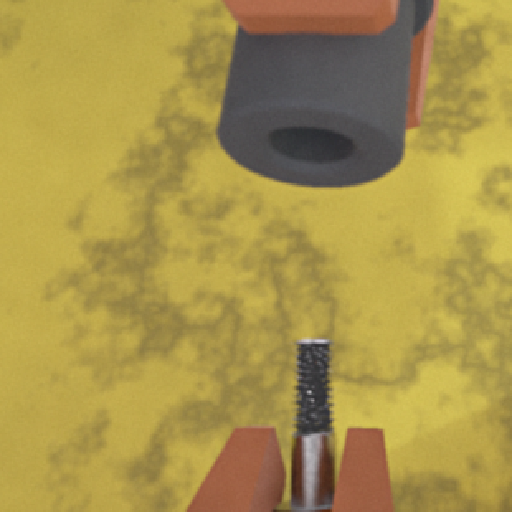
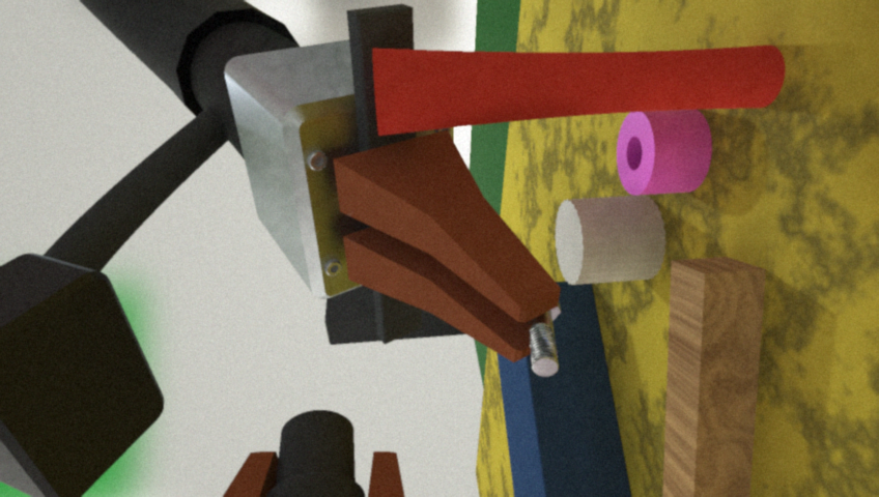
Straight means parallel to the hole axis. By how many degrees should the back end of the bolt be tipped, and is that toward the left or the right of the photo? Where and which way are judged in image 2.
14°, toward the left.

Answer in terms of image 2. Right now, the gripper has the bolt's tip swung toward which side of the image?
Left

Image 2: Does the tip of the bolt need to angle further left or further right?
Further right

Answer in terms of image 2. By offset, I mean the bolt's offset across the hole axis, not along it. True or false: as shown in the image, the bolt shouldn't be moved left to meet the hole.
False

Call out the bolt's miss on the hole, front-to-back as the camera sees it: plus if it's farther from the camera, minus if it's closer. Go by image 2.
-2.7 mm

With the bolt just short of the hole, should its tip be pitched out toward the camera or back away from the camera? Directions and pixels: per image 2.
Back away from the camera

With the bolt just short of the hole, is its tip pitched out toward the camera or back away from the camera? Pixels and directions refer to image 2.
Out toward the camera
